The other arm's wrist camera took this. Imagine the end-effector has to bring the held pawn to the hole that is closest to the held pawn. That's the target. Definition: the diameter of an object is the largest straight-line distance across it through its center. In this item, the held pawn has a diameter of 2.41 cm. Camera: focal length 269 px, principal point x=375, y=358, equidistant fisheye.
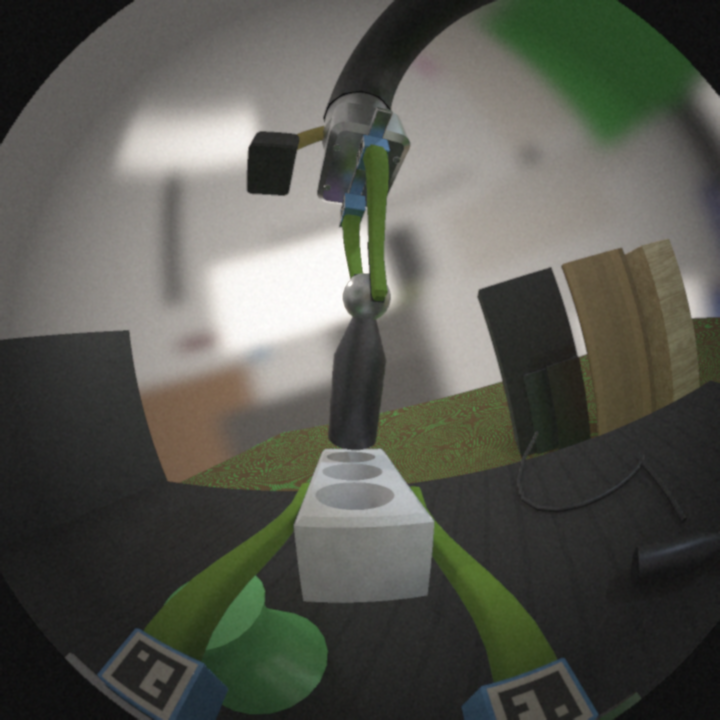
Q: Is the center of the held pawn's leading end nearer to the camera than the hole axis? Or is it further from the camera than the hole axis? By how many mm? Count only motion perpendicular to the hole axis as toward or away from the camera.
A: Unclear from this view: somewhere between 10.0 mm nearer and 0.0 mm. A closer look or another angle would help.
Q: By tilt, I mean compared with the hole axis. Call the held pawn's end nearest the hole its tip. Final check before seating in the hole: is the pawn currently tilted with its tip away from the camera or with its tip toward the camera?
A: It is tilted with its tip 19° away from the camera.
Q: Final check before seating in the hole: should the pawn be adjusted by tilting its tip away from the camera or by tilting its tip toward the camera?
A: It should be adjusted by tilting its tip 19° toward the camera.
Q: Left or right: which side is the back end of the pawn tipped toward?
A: Right
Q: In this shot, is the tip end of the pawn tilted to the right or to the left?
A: It's tilted to the left.
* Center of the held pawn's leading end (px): x=352, y=438
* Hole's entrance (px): x=350, y=456
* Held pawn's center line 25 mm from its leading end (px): x=356, y=391
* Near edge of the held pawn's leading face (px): x=351, y=450
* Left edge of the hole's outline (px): x=326, y=456
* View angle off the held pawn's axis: 62°
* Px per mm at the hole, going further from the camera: 0.4
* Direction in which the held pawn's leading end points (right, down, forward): [-0.11, 0.98, 0.19]
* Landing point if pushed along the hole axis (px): x=352, y=458
